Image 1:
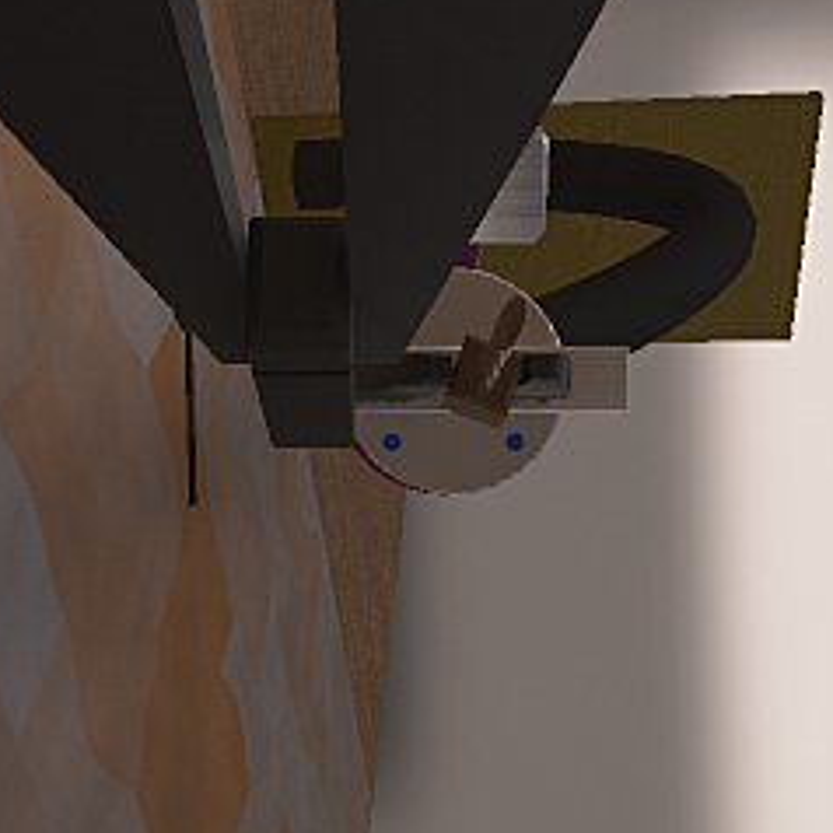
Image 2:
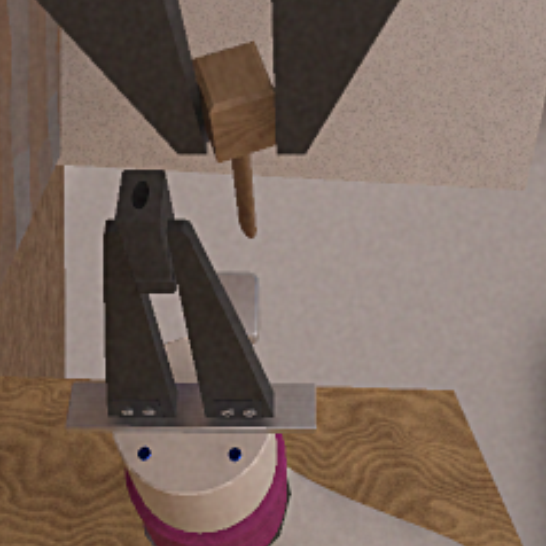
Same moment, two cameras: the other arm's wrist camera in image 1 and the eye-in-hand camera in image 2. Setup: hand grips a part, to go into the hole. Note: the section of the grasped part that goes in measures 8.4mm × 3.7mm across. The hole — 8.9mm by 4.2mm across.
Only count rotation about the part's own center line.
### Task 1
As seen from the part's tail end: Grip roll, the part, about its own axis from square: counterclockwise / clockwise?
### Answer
Counterclockwise
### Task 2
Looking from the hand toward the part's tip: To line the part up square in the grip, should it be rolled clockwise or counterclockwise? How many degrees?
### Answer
19.9° clockwise
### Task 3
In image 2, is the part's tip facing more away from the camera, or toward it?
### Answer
Away
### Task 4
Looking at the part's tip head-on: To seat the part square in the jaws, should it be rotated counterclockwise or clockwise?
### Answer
Counterclockwise
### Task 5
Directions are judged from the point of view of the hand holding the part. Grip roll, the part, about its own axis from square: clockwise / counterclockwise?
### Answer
Counterclockwise
